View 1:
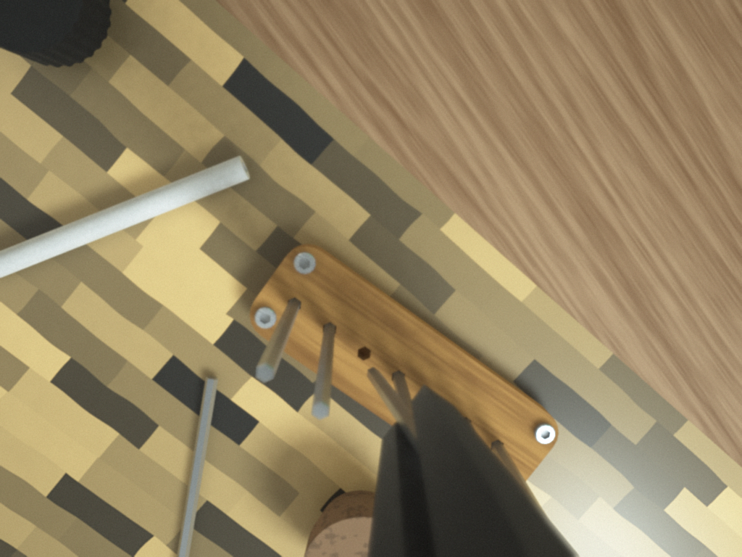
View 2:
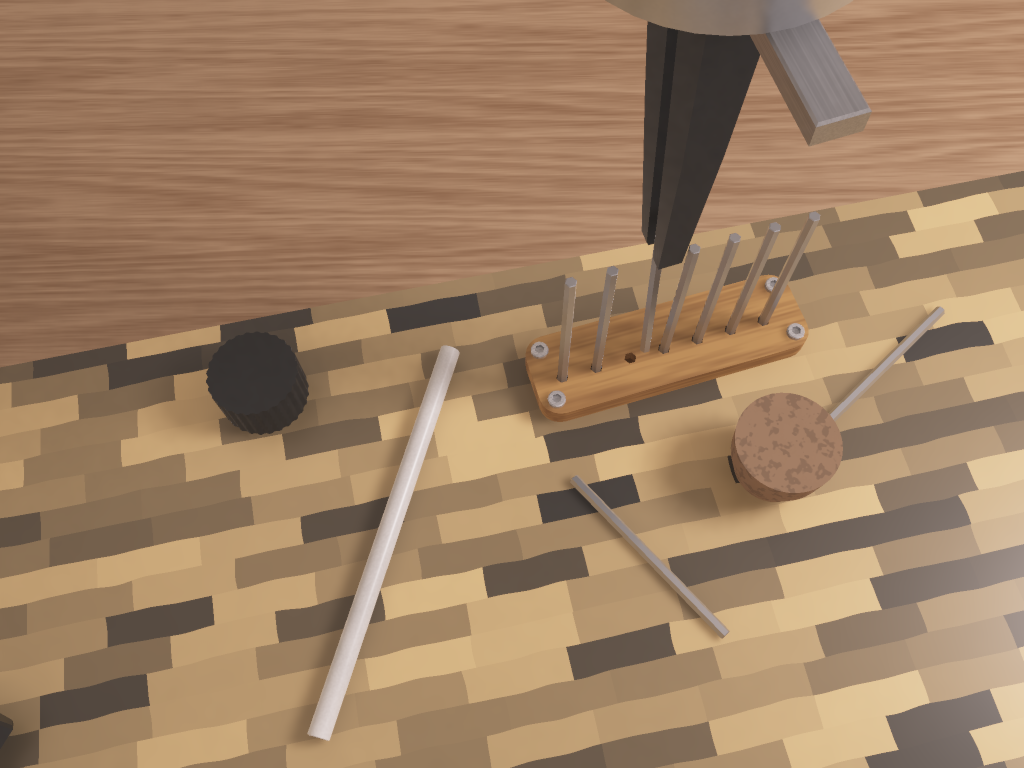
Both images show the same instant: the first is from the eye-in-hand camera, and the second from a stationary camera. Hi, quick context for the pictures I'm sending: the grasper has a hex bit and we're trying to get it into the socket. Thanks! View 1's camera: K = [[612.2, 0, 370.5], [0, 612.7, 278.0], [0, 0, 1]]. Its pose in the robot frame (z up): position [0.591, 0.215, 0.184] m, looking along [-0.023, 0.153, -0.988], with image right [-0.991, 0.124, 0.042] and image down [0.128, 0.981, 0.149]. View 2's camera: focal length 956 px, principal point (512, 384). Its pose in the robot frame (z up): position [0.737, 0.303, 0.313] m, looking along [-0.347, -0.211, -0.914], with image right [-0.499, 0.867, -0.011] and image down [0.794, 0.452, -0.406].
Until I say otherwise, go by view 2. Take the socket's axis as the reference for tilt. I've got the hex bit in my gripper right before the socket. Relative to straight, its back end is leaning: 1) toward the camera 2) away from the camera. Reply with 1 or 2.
2
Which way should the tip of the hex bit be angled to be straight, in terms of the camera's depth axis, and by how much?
Away from the camera, 7°
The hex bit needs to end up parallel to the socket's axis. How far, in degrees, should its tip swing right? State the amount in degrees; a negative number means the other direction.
-4
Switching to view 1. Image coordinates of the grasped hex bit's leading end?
(372, 373)
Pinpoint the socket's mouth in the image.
(364, 353)
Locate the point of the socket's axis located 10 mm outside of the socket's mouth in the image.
(365, 363)
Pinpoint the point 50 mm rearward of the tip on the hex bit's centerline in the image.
(407, 420)
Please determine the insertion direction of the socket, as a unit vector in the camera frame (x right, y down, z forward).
[-0.04, -0.15, 0.99]
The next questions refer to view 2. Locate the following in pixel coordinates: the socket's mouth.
(630, 358)
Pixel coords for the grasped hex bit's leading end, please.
(644, 348)
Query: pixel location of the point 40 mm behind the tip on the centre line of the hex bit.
(655, 276)
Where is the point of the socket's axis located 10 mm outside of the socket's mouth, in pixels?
(633, 345)
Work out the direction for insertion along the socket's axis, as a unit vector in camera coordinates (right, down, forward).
[0.01, 0.41, 0.91]
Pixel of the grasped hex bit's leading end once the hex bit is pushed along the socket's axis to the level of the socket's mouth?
(642, 358)
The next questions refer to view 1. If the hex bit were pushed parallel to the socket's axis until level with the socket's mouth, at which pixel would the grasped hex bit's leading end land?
(371, 365)
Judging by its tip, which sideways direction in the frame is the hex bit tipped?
Left
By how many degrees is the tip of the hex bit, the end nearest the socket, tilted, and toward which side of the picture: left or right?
6° to the left
